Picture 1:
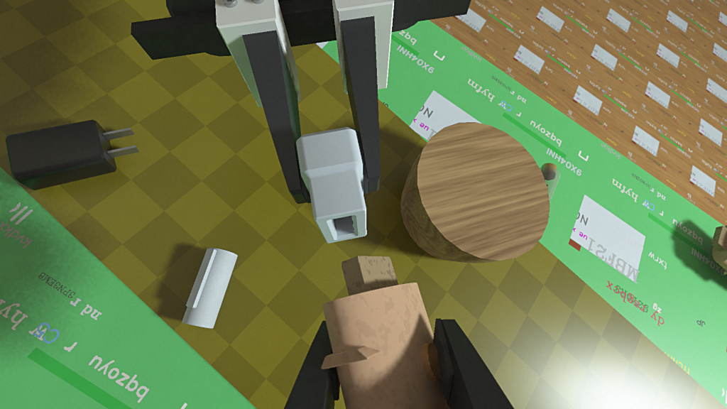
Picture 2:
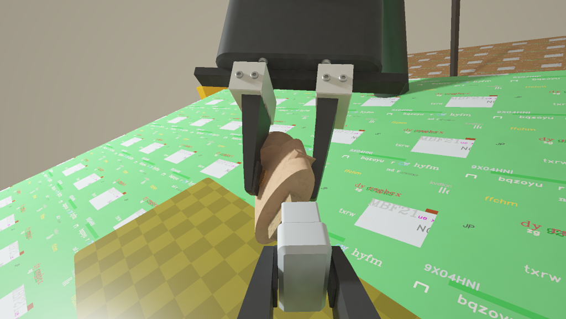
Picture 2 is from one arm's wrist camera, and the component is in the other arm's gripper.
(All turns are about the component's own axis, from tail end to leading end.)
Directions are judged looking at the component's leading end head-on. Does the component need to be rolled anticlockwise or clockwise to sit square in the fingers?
Anticlockwise
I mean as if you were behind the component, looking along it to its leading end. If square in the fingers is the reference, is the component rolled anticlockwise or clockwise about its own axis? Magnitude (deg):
28° anticlockwise
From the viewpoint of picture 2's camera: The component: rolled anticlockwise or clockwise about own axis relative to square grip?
Clockwise
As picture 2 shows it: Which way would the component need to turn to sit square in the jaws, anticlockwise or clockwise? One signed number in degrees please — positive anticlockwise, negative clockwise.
28
